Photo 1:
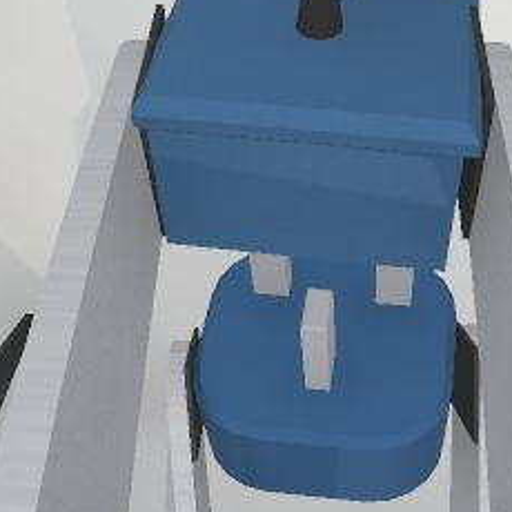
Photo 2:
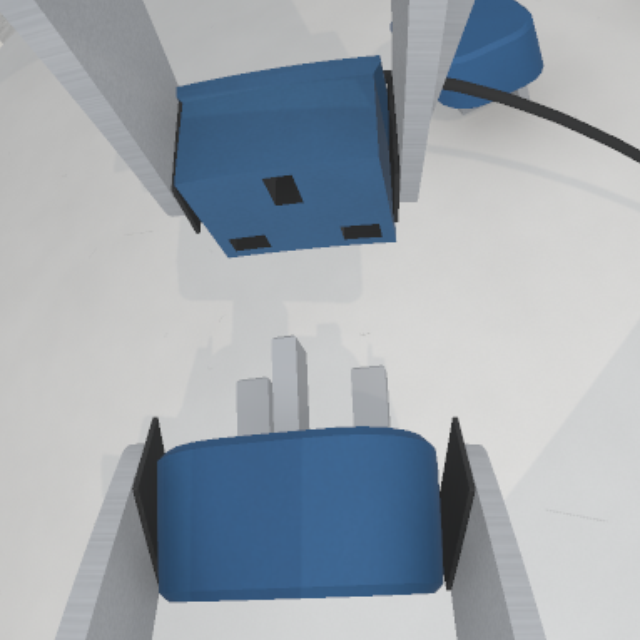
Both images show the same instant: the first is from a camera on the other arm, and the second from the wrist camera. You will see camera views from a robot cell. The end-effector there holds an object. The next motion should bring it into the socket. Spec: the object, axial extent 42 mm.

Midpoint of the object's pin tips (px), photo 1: [323, 269]
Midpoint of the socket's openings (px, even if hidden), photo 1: [319, 173]
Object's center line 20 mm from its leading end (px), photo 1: [327, 341]
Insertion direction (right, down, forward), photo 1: [0.00, -0.68, -0.73]
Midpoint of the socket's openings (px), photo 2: [293, 212]
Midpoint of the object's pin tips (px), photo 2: [299, 358]
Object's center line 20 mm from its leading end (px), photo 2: [303, 469]
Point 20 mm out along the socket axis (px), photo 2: [292, 310]
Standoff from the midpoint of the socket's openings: 27.0 mm
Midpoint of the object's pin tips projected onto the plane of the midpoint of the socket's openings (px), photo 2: [300, 226]
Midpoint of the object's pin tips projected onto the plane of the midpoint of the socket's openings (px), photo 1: [324, 145]
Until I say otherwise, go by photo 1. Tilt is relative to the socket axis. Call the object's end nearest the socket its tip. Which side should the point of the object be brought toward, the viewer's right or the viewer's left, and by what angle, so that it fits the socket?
The viewer's right, 2°
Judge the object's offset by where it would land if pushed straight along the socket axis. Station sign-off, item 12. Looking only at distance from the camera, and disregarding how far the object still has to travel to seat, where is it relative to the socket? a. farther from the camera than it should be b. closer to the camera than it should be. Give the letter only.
a
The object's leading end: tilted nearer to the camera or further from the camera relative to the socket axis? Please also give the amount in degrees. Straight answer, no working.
0 deg
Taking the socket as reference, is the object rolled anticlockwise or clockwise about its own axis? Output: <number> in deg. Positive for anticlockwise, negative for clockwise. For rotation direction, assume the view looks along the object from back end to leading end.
0
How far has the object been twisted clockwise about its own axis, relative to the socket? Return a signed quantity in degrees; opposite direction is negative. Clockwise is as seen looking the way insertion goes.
0
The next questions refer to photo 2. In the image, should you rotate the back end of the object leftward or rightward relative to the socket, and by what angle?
Leftward, 2°
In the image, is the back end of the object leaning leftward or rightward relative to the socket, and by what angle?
Rightward, 2°
